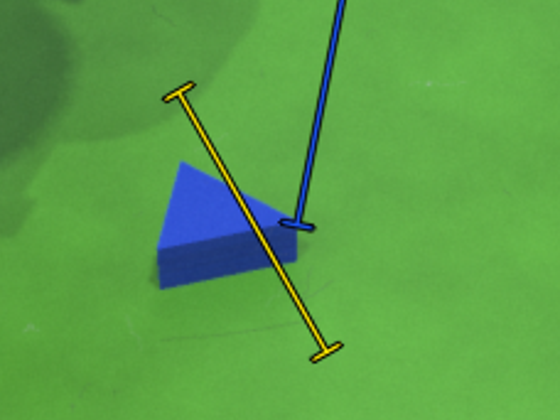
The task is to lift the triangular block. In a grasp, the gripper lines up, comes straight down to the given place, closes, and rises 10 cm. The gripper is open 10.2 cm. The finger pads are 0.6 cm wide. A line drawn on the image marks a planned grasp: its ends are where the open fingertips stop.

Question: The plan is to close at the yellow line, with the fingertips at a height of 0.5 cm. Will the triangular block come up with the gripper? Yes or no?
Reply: Yes
